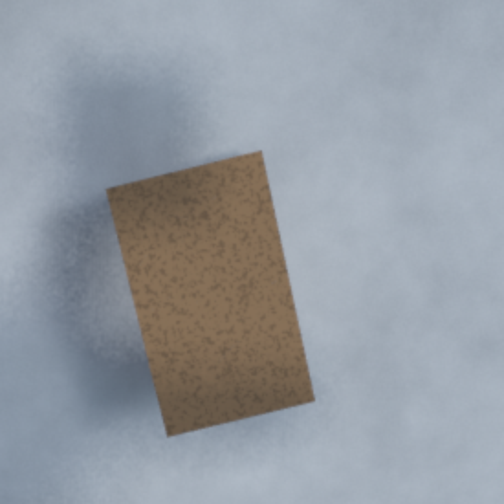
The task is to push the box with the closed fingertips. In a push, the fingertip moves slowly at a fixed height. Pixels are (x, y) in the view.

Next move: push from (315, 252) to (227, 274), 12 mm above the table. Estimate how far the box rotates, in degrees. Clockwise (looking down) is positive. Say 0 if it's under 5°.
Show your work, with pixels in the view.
In the view, it goes mostly left.
The center of mass is at (201, 288). Projected to the push's height, it's at (196, 283).
The push's line passes through the center of mass.
Pushing left, through the center of mass, slides it with almost no turn.
Answer: 0
